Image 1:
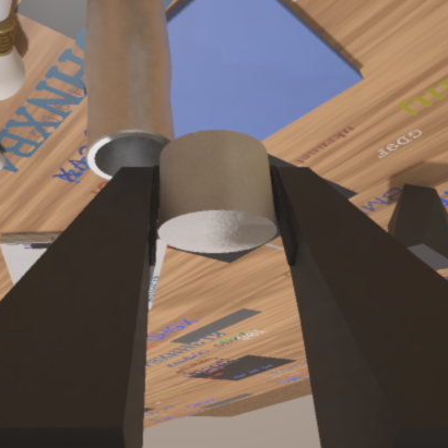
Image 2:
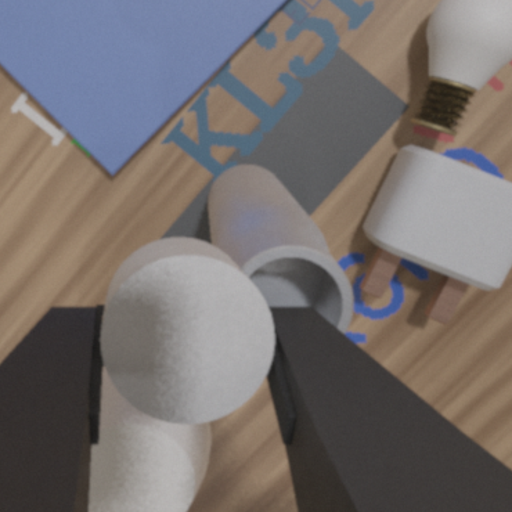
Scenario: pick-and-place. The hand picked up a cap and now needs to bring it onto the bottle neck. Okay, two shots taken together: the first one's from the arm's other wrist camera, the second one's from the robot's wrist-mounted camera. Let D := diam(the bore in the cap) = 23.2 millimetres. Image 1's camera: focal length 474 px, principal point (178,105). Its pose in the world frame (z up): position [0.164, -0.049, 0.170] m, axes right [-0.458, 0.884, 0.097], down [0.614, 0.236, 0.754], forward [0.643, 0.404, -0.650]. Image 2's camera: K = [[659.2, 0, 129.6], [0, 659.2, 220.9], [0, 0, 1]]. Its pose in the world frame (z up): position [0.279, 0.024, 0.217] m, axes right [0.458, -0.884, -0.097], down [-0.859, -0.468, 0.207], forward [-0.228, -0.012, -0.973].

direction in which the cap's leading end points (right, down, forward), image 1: [0.00, -0.81, 0.58]
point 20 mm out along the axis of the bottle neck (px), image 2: (308,351)
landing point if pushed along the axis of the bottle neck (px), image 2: (178,305)
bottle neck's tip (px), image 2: (290,306)
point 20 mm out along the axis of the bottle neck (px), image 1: (135,234)
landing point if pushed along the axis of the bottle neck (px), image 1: (212,151)
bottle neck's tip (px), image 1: (132,158)
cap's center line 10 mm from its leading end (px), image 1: (215,195)
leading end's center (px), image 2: (178,309)
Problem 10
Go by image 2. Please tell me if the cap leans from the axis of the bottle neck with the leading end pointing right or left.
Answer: left
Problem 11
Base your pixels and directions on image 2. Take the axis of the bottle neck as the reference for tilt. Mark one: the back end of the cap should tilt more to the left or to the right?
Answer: left
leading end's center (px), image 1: (213,157)
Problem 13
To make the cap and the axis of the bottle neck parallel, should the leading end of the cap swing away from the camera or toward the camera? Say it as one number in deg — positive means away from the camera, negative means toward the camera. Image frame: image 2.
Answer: -4
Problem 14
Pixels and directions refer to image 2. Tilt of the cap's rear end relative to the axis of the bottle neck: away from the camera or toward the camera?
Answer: toward
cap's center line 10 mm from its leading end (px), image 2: (182,324)
